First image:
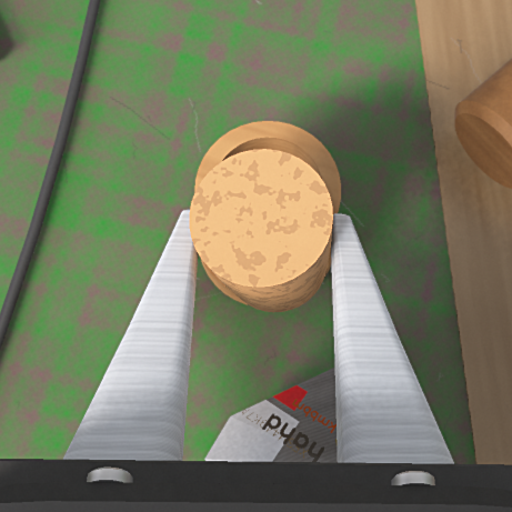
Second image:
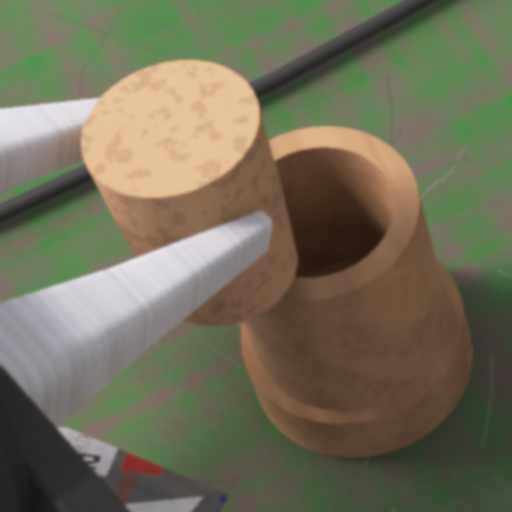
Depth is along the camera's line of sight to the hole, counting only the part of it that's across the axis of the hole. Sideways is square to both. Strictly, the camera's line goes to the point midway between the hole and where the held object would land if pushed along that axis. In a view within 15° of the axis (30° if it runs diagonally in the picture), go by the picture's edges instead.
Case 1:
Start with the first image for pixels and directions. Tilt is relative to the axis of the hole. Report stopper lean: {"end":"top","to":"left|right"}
{"end":"top","to":"left"}

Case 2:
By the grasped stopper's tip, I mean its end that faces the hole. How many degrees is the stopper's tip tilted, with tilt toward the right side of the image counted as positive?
5.5°

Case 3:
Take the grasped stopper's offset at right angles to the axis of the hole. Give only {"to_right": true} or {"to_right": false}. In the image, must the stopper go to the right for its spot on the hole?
{"to_right": false}

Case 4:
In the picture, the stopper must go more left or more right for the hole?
More left

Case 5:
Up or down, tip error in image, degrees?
Down 1.5°

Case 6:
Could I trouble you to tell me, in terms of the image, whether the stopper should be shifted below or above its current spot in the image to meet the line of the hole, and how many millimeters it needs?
Above, 14.6 mm
